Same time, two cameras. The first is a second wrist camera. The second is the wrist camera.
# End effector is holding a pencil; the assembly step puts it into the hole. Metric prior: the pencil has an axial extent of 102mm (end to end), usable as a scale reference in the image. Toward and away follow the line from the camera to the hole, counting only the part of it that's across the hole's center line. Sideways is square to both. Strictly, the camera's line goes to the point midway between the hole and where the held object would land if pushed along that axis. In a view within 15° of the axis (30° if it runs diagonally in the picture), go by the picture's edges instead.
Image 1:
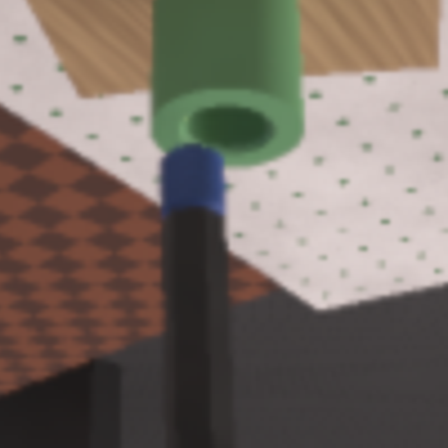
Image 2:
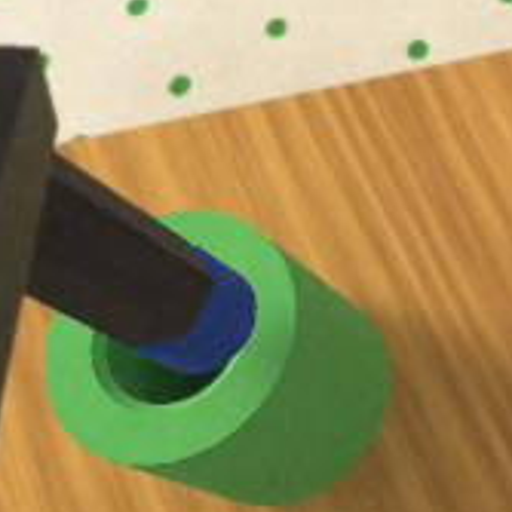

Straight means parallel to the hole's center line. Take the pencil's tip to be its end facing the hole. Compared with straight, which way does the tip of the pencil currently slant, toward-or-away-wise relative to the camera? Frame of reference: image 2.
Toward the camera
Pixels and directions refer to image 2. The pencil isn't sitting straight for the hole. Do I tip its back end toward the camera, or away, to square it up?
Toward
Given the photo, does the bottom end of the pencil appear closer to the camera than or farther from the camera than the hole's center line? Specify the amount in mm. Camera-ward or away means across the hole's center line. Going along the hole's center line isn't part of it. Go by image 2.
Closer, 5 mm
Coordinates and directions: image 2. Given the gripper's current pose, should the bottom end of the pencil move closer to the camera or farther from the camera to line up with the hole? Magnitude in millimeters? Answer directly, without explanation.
Farther, 5 mm
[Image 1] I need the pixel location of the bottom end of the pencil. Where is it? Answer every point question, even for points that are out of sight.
(191, 155)
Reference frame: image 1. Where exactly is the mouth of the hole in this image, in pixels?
(227, 131)
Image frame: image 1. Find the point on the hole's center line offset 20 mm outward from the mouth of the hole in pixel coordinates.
(227, 254)
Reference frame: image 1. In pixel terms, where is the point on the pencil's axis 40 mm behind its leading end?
(199, 423)
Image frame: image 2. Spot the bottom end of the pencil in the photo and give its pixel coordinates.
(208, 322)
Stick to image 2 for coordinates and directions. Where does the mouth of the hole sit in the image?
(169, 332)
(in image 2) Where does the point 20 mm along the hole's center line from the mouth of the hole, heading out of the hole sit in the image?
(73, 281)
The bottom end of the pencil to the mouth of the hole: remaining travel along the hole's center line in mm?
4 mm
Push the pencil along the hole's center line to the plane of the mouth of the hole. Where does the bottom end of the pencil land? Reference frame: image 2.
(225, 332)
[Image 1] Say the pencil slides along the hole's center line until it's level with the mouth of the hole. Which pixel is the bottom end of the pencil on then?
(192, 130)
